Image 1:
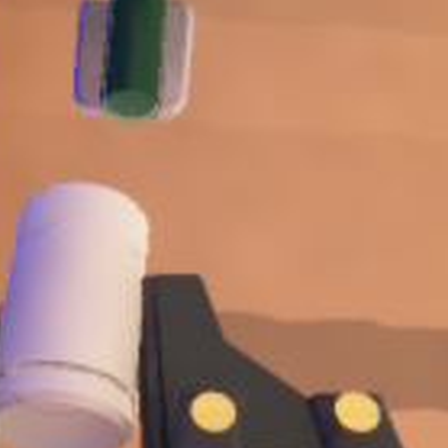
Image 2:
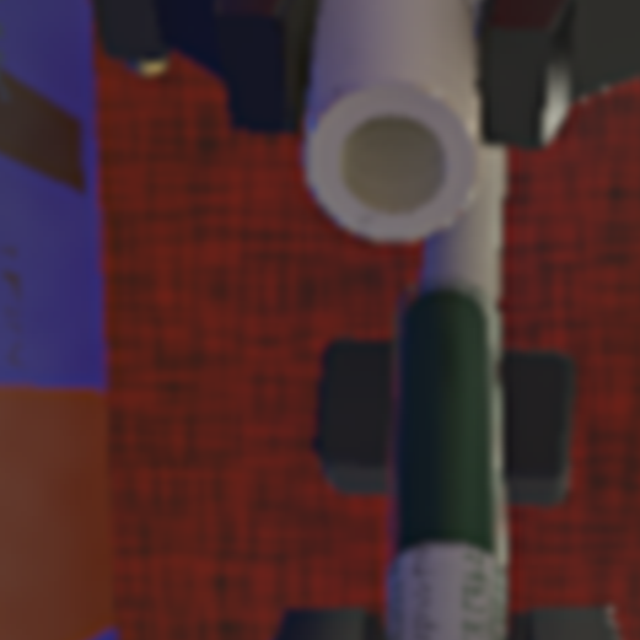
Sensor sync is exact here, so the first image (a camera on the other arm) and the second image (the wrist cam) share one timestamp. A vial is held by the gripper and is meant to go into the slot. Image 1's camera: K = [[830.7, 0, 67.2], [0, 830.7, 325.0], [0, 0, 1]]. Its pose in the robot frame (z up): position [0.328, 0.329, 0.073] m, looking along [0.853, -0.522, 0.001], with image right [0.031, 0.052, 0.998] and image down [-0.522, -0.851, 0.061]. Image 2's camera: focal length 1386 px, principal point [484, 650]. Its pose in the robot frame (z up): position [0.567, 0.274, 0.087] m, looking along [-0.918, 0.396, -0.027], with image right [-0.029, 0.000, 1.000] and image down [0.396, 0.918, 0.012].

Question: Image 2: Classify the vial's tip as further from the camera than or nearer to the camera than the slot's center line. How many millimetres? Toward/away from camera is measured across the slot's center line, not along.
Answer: further, 1.7 mm
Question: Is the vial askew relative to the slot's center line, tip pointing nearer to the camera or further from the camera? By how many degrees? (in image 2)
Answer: nearer, 11°
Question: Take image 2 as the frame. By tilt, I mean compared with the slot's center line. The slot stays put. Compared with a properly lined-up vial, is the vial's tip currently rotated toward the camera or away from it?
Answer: The tip is rotated 11° toward the camera.
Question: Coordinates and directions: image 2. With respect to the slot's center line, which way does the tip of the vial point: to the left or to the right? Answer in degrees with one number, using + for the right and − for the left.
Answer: 0
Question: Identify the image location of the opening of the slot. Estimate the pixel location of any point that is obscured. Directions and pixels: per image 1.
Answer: [83, 224]
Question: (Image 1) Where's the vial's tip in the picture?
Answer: [130, 108]
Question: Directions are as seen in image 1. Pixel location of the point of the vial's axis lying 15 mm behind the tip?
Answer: [137, 24]
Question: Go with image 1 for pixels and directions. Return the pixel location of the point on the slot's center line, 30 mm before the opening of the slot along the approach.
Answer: [103, 69]
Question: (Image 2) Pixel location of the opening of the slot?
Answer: [393, 165]
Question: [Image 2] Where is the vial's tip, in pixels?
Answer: [445, 310]
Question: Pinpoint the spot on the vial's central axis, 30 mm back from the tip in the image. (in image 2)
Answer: [446, 606]
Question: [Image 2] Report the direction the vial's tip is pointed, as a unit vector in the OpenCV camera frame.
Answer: [-0.02, -0.87, 0.49]
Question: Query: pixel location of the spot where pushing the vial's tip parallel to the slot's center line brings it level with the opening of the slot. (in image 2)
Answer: [442, 182]
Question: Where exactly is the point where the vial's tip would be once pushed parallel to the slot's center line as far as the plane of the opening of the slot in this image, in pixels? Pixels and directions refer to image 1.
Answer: [119, 218]
